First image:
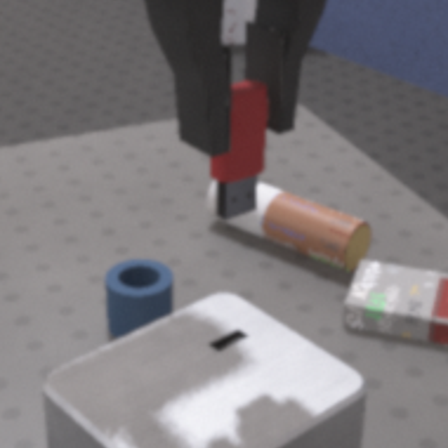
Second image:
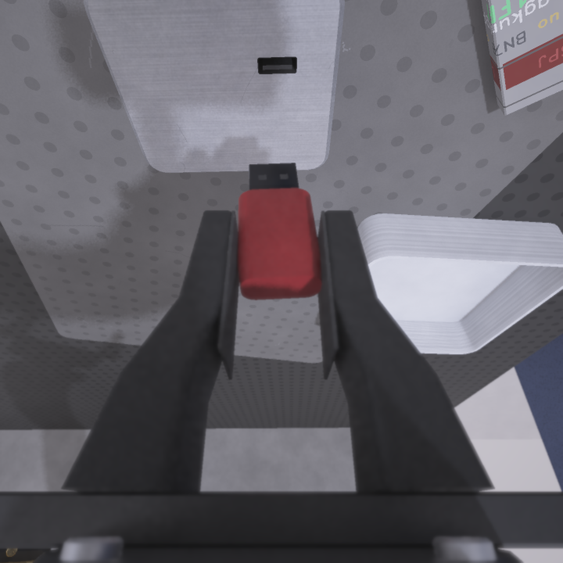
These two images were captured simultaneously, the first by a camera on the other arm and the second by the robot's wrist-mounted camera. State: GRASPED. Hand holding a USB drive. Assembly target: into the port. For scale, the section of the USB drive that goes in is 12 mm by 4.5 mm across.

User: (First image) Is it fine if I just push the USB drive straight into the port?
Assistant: Not yet. Tilt the USB drive's rear end 4.4° nearer to the camera, pivoting on its tip. Move the USB drive 1.5 mm to the left and 3.6 mm further from the camera. Then guide it straight in.
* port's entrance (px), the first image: (228, 340)
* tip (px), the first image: (236, 213)
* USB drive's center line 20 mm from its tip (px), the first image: (238, 147)
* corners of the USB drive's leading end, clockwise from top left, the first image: (214, 215), (246, 205), (257, 210), (225, 221)
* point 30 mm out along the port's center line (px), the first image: (230, 256)
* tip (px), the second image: (272, 170)
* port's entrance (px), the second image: (277, 65)
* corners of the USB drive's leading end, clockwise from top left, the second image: (248, 163), (295, 162), (295, 176), (249, 178)
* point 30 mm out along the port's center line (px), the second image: (277, 119)
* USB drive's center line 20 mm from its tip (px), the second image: (276, 225)
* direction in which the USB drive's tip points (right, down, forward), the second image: [-0.05, -0.79, 0.61]
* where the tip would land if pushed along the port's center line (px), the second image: (273, 77)
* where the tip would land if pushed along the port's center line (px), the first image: (233, 347)
